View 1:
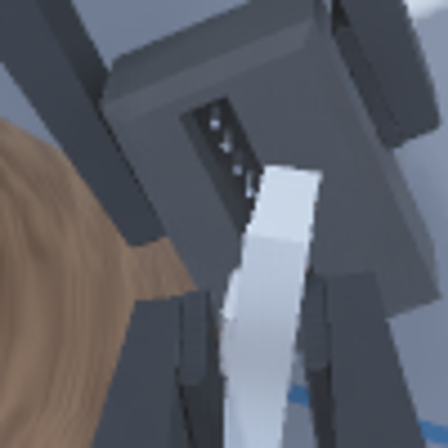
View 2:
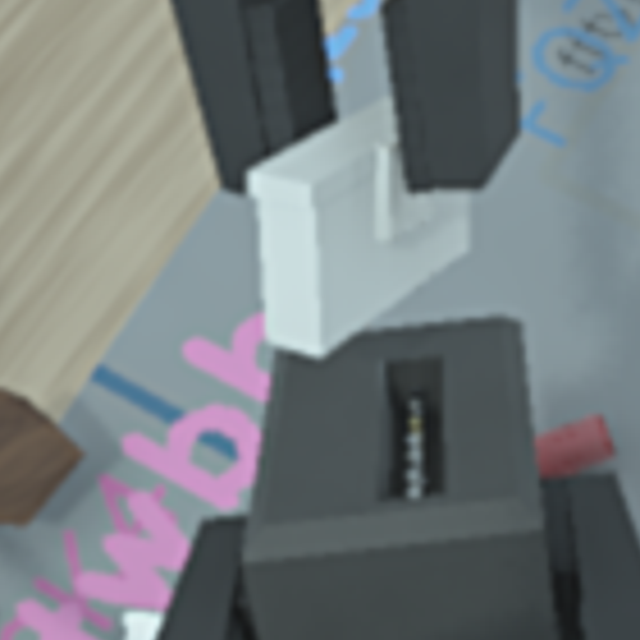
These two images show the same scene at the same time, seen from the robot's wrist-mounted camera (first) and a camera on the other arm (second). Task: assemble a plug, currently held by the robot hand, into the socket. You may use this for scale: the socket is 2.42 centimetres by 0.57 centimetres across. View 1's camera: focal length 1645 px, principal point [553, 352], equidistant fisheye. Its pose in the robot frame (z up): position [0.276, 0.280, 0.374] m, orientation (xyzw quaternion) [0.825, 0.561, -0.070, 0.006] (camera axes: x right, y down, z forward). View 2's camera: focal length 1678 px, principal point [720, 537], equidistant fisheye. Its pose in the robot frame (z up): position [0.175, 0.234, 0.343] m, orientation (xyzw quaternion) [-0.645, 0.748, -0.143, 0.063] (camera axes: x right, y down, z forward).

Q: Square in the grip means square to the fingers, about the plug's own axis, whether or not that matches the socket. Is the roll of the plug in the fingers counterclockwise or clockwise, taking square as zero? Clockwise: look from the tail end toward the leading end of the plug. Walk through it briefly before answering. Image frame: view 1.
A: Across its leading end, its midline runs from [252, 264] to [305, 272]
Square in the fingers, that would run from [253, 270] to [305, 267]
So it's rolled about 15° clockwise
=> clockwise
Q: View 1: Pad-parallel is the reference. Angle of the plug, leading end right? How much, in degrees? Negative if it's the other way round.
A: 7
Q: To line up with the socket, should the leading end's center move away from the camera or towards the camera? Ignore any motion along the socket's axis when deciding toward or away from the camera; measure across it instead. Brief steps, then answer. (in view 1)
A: View 1: leading end at [279, 268], socket at [249, 199]
View 2: leading end at [373, 295], socket at [411, 423]
Let g be the gap along the axis, d the offset away from view 1's camera, and s the offset to the right in view 1
s ≈ 3.6 mm
In view 1 it looks 7.0 mm out along the axis: 0.45 g + 0.89 d - 0.02 s = 7.0
In view 2 it looks 11.4 mm out along the axis: 0.87 g + 0.42 d + 0.26 s = 11.4
Solving: g = 10.8 mm, d = 2.5 mm
=> towards
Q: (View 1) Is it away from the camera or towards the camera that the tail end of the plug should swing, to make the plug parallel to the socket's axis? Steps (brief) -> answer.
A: Leading end at [279, 268]
10 mm back along its center line: [268, 321]
If it were straight, that would be at [277, 318]
The difference has a component of 4.1 px away from the camera
At about 8.75 px/mm, that's 4.1 / 8.75 = 0.5 mm
Its tail end leans asin(0.5 / 10) = 3° that way, so its leading end points towards the camera
=> towards
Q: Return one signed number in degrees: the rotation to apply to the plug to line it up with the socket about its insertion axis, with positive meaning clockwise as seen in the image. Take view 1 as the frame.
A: -31
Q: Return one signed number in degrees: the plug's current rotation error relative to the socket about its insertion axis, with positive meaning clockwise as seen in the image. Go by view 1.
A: 31
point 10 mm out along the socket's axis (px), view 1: [246, 242]
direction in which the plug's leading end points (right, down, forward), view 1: [-0.03, -0.56, 0.83]
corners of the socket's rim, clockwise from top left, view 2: [382, 362], [443, 355], [445, 494], [376, 501]
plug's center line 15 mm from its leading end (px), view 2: [369, 132]
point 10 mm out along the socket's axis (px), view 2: [397, 321]
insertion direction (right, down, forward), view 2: [0.03, 0.82, 0.57]
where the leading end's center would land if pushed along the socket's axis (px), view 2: [389, 405]
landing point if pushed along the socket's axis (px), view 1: [280, 220]
